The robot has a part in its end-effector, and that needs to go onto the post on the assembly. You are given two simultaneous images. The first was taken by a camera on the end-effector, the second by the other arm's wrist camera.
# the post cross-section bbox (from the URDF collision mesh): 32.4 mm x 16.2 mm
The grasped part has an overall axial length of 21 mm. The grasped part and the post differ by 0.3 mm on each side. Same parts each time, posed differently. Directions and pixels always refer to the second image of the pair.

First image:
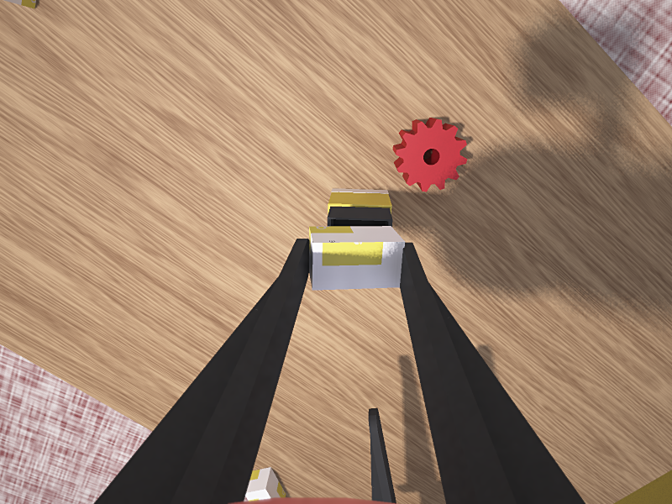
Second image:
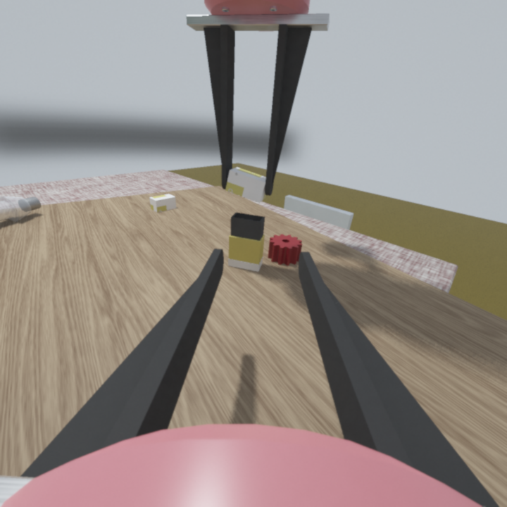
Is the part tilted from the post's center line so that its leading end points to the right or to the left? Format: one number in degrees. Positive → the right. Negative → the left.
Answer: -11

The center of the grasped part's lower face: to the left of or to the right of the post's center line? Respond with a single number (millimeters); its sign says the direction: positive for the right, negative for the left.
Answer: -3.9

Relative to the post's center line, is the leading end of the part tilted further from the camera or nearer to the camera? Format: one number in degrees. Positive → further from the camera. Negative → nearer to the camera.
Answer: 2

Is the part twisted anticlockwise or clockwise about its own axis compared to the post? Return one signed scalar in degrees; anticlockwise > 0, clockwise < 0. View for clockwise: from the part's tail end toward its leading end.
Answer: -1

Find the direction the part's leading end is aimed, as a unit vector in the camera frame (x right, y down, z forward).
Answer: [-0.25, 0.83, 0.50]

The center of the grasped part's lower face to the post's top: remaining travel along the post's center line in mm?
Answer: 22.6 mm

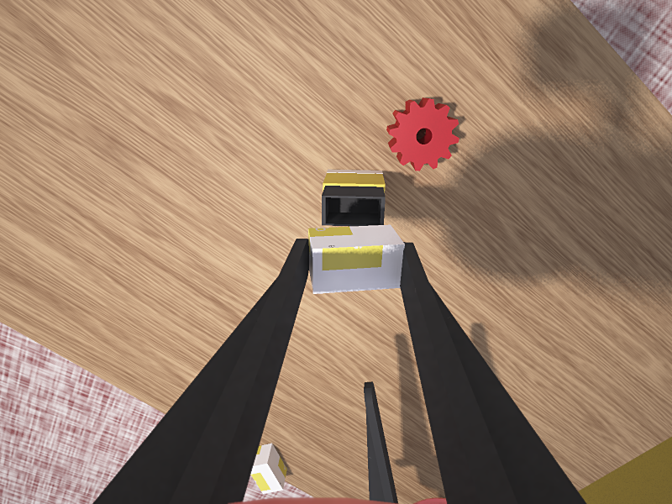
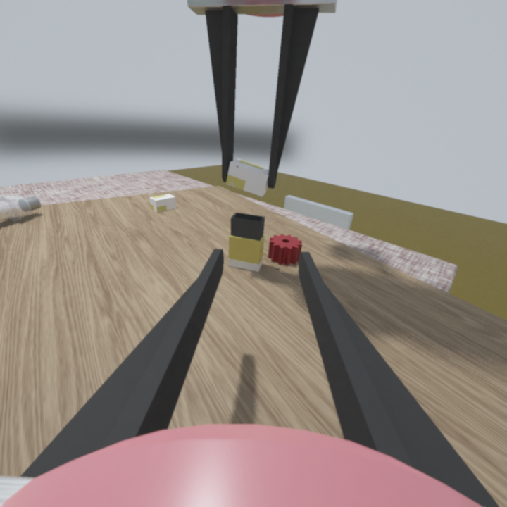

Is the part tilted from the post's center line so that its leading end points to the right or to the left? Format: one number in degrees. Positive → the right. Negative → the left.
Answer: -11

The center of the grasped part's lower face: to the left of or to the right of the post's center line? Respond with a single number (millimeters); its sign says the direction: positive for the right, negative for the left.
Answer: -2.6

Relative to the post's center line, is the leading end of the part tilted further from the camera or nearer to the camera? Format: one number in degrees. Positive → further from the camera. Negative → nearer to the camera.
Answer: 5

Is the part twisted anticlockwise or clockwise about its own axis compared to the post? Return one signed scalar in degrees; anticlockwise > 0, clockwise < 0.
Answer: 0

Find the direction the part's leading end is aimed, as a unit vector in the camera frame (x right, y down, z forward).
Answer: [-0.25, 0.80, 0.54]

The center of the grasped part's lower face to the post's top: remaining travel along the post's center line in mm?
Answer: 31.7 mm

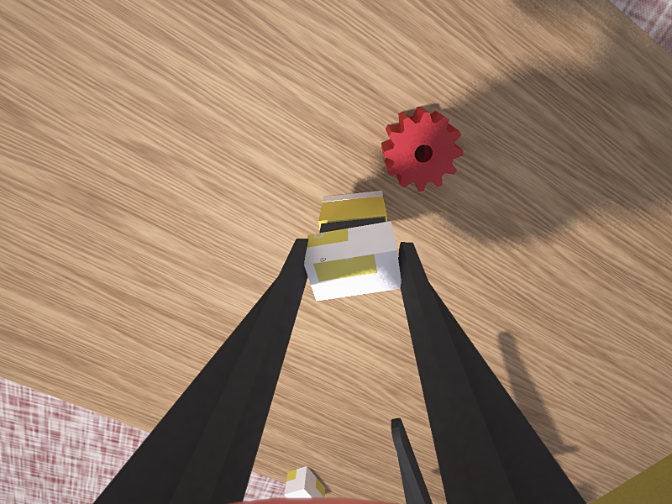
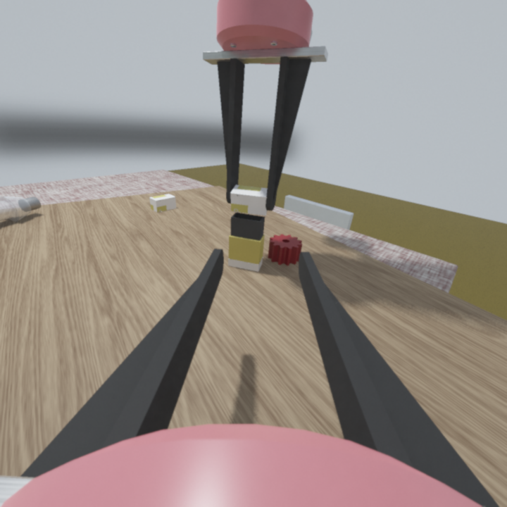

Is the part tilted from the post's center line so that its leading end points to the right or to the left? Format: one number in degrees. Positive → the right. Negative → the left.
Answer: 2

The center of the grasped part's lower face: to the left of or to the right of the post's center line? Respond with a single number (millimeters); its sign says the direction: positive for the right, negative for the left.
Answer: 1.9

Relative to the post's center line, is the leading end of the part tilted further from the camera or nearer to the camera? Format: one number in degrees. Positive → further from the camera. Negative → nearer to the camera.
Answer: 10

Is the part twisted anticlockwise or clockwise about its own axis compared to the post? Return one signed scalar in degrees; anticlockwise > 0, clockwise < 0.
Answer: 4

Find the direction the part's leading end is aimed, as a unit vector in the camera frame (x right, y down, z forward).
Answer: [-0.03, 0.78, 0.62]

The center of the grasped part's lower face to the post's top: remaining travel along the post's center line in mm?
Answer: 6.3 mm

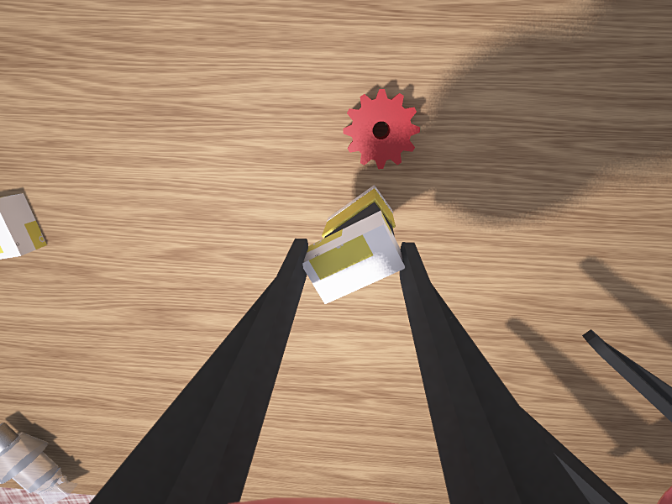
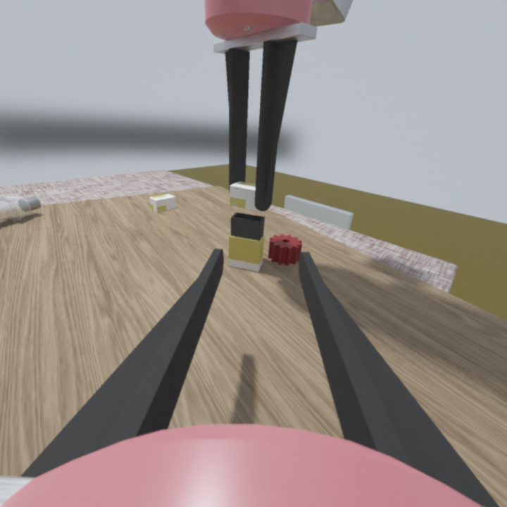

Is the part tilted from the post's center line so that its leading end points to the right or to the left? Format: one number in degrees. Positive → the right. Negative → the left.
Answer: 0

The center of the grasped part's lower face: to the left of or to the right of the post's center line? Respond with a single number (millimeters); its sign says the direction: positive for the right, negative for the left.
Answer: 1.2

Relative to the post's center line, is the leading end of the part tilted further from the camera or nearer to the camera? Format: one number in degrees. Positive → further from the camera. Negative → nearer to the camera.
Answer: 1

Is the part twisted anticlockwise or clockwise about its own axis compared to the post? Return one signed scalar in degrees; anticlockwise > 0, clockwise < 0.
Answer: -9

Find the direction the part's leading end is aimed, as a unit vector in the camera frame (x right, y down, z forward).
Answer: [-0.06, 0.87, 0.50]

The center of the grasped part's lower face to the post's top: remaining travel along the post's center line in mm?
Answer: 10.8 mm

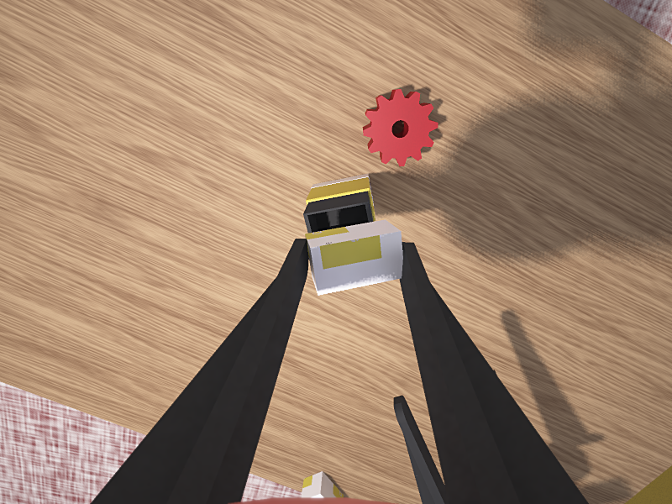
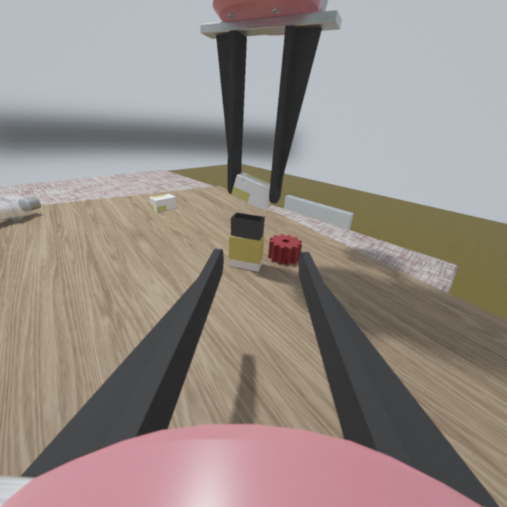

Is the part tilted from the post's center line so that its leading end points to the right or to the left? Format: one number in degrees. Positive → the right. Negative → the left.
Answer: -14

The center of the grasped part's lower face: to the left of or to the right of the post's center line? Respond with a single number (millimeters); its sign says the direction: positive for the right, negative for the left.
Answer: 2.3

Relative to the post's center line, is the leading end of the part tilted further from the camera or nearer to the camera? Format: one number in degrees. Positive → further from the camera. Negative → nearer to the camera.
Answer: 2

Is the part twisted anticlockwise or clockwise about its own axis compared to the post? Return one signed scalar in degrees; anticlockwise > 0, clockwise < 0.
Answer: -5

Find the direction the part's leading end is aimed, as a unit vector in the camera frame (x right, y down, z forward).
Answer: [-0.31, 0.82, 0.48]

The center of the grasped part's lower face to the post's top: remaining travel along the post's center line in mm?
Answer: 19.1 mm

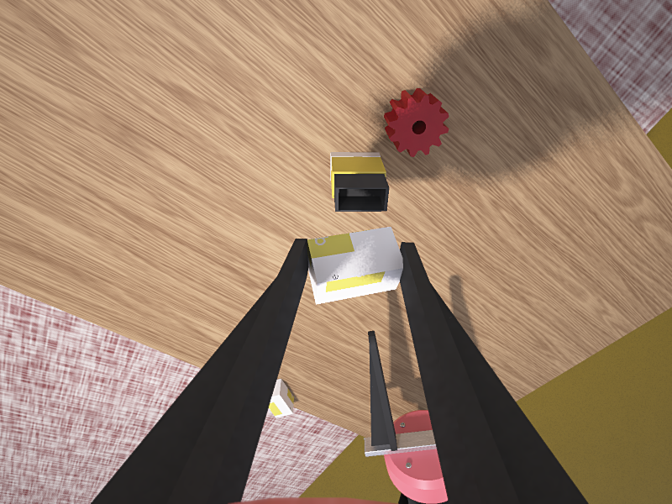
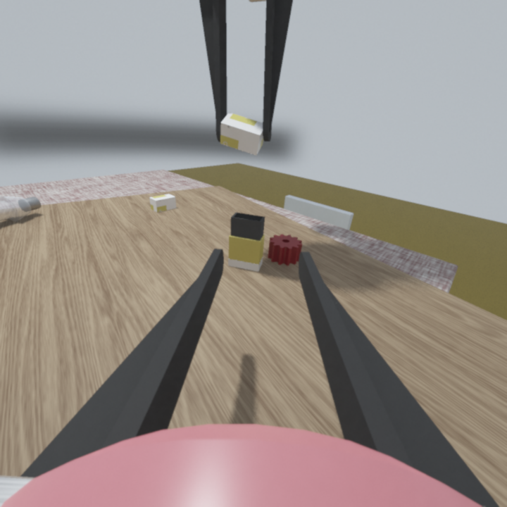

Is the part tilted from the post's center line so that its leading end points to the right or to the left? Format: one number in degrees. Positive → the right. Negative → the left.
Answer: -4

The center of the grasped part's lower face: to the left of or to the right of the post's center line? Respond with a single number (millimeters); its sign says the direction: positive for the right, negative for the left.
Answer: -9.7

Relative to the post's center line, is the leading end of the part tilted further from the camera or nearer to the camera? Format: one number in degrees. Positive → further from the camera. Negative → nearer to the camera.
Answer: 27

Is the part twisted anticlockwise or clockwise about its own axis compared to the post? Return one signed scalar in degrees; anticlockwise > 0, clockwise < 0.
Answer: 0

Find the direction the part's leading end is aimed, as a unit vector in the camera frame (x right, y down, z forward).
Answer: [-0.14, 0.55, 0.82]

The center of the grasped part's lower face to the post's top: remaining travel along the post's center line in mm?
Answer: 67.9 mm
